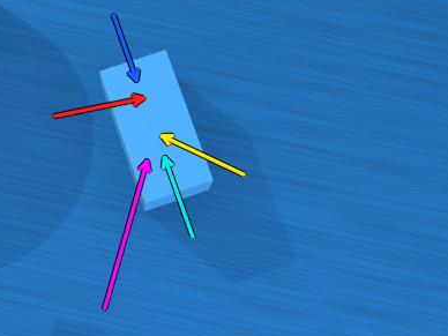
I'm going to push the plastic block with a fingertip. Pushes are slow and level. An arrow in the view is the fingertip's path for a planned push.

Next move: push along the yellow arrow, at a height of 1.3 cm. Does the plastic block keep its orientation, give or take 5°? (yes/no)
no
